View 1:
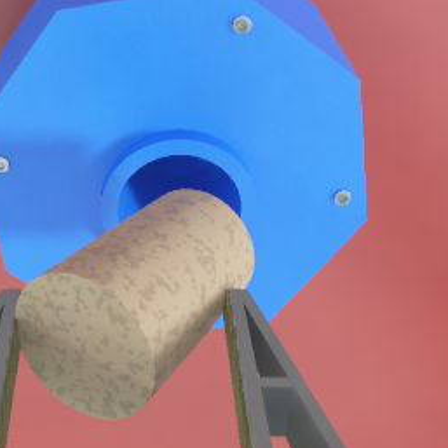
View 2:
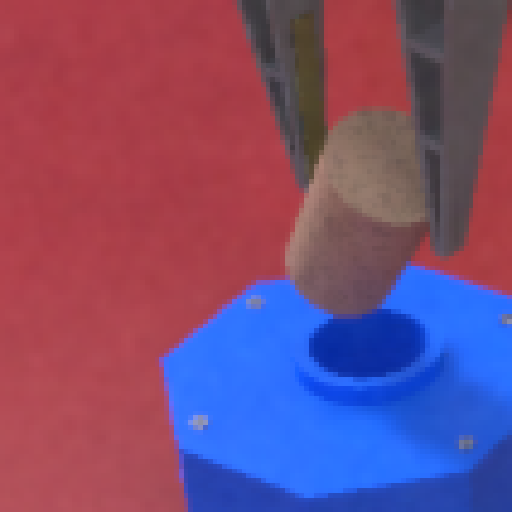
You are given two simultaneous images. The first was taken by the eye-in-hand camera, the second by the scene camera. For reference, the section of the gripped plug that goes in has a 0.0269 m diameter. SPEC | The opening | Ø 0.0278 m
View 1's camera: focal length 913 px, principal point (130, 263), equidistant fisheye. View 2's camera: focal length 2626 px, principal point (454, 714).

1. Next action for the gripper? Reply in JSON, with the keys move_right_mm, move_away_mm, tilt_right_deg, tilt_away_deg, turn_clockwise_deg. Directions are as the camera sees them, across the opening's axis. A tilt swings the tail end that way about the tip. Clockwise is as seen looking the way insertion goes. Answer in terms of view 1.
{"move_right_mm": -3.1, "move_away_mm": 3.4, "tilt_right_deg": 31, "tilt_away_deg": 8, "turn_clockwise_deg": 0}

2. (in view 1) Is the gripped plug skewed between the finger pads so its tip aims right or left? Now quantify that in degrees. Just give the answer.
Right, 32°
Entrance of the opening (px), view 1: (179, 210)
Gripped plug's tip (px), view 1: (197, 247)
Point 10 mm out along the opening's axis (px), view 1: (181, 233)
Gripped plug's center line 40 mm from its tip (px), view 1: (86, 344)
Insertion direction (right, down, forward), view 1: [0.00, -0.55, 0.83]
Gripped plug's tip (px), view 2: (340, 267)
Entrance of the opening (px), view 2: (368, 343)
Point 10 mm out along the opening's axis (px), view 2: (364, 306)
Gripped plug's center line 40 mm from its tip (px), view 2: (387, 169)
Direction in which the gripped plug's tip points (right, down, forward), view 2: [-0.29, 0.37, 0.88]
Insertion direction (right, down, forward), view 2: [0.06, 0.74, 0.67]
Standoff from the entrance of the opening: 2.11 cm
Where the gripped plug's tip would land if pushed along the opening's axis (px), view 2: (348, 346)
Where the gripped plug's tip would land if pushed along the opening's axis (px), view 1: (191, 195)
